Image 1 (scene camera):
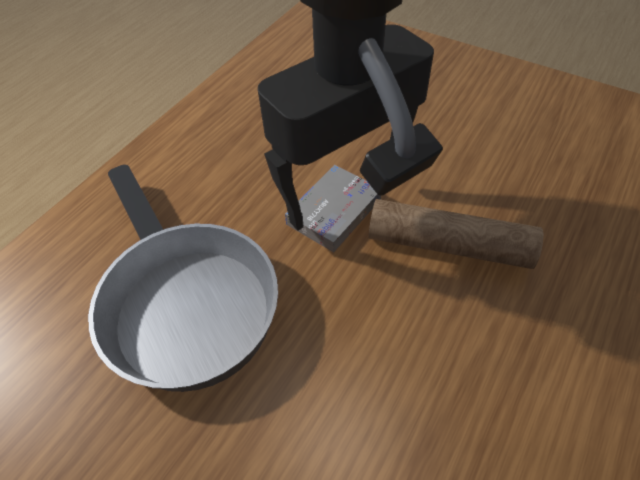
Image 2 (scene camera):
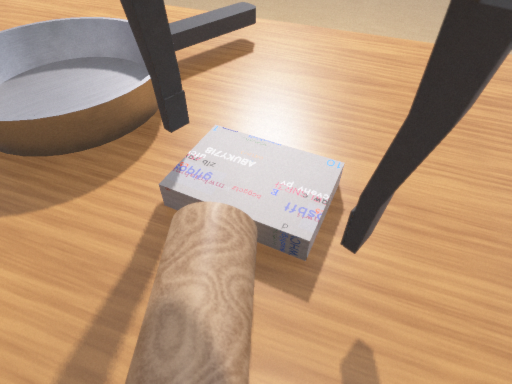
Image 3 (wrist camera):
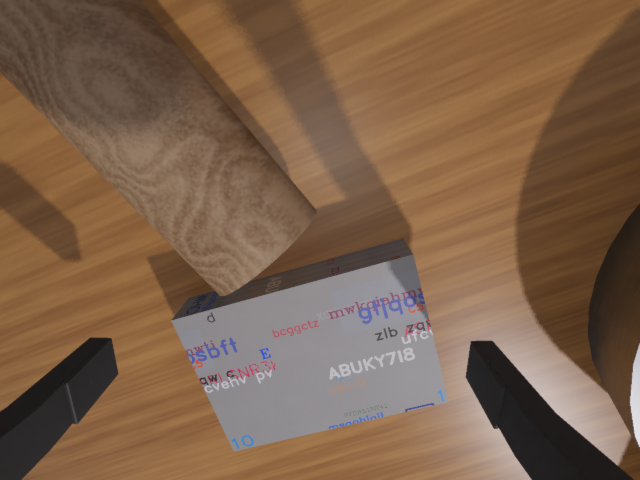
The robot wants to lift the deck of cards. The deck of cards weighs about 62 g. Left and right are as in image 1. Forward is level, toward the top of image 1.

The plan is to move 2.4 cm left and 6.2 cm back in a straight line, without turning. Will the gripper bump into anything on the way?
Yes.
